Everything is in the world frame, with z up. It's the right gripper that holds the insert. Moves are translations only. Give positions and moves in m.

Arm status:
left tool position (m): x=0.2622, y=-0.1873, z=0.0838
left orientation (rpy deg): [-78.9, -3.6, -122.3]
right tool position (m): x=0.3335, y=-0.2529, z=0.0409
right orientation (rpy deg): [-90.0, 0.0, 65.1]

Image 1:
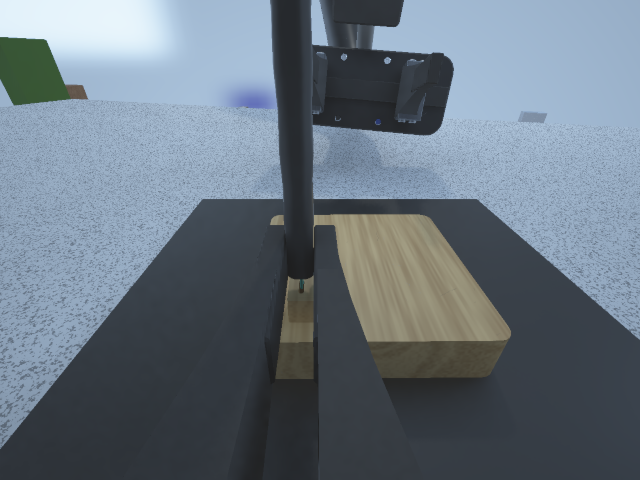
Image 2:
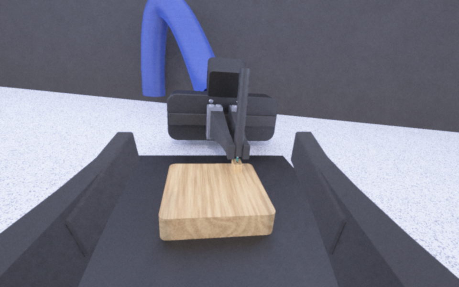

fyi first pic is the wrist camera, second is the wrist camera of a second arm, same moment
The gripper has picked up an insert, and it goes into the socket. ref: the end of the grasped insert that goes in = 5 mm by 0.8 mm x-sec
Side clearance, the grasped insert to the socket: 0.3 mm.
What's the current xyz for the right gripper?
x=0.3335, y=-0.2529, z=0.0409

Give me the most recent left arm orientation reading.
[-78.9, -3.6, -122.3]
